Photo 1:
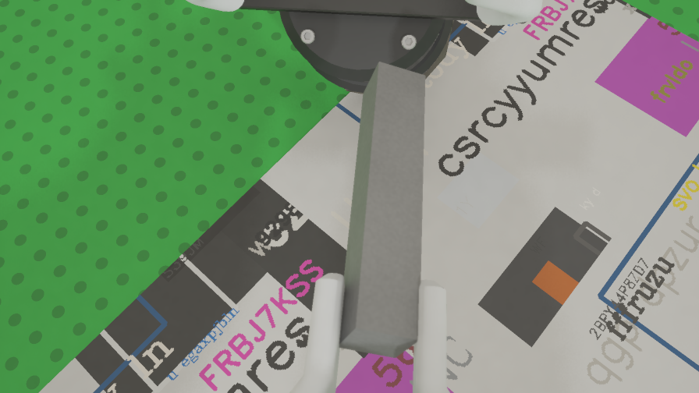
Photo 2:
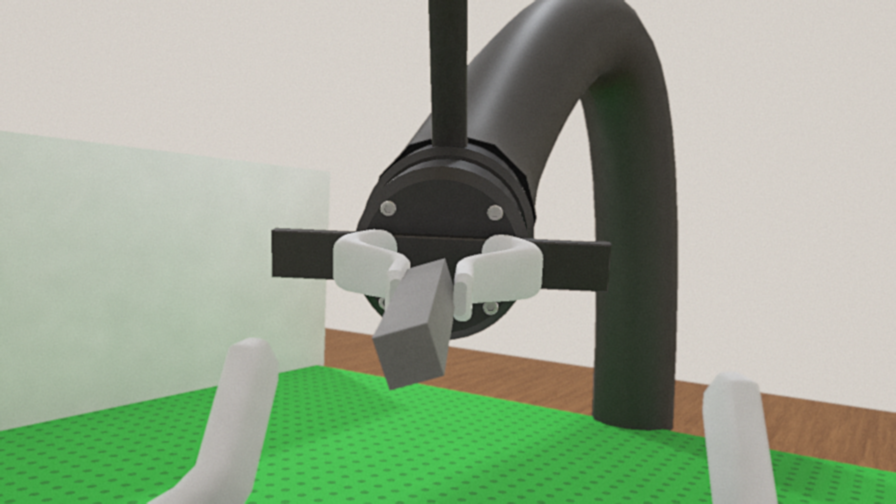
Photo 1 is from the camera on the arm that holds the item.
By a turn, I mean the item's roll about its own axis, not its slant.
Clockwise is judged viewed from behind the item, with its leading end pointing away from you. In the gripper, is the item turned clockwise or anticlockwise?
clockwise

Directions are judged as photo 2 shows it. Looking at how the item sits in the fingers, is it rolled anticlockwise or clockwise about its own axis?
anticlockwise

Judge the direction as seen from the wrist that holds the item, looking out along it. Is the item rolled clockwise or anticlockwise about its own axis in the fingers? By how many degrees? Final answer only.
clockwise, 18.8°

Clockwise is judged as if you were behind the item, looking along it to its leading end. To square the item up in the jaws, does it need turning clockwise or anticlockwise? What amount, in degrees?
anticlockwise, 18.8°

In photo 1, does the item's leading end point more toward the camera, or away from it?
away
